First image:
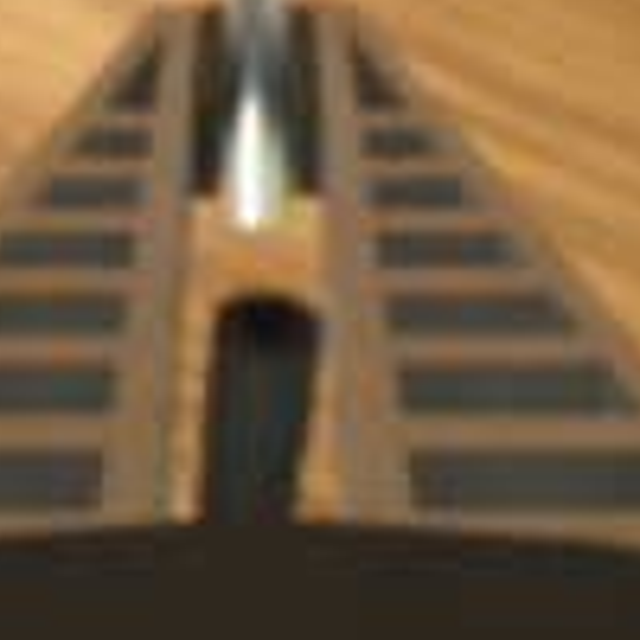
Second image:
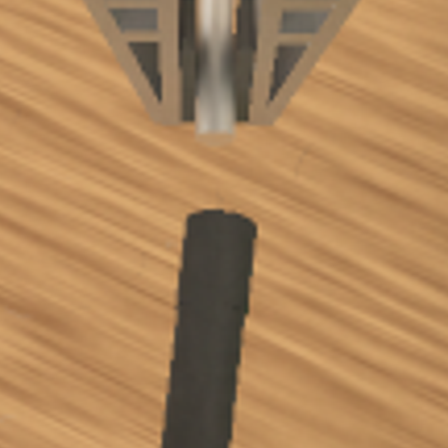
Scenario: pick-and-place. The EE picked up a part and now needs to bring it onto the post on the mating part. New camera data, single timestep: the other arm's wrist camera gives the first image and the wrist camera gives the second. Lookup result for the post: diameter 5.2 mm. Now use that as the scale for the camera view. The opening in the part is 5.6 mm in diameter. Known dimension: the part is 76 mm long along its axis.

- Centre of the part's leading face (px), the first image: (268, 321)
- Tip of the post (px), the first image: (255, 207)
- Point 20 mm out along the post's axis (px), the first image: (255, 410)
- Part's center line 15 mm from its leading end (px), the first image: (250, 466)
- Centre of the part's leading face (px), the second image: (221, 221)
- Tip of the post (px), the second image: (214, 138)
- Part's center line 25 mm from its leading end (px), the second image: (200, 407)
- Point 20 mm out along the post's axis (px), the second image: (213, 284)
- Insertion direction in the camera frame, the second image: [0.02, -0.98, 0.17]
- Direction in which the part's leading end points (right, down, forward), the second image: [0.12, -0.98, 0.17]
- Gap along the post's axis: 11.3 mm
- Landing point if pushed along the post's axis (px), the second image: (222, 139)
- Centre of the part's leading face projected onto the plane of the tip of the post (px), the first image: (268, 205)

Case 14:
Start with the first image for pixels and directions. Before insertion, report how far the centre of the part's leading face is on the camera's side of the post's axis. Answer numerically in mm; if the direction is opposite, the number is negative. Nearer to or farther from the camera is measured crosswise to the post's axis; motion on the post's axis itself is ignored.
-0.4

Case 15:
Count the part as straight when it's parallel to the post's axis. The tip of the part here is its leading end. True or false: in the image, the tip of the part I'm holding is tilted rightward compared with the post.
True

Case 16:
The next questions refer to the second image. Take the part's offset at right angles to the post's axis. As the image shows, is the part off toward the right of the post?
Yes

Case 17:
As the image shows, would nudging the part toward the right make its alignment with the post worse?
Yes
